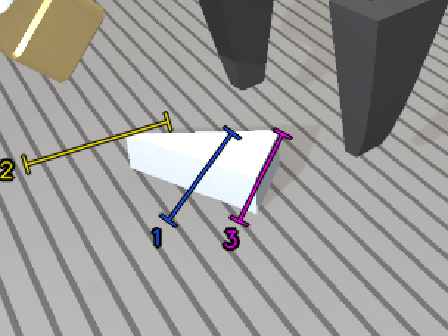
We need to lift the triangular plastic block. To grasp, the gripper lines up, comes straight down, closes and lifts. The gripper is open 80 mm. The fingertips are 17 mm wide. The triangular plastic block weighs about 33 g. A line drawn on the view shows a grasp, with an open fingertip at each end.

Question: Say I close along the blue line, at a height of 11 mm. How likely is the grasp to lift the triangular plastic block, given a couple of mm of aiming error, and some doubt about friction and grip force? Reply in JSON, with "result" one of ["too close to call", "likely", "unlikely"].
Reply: {"result": "likely"}
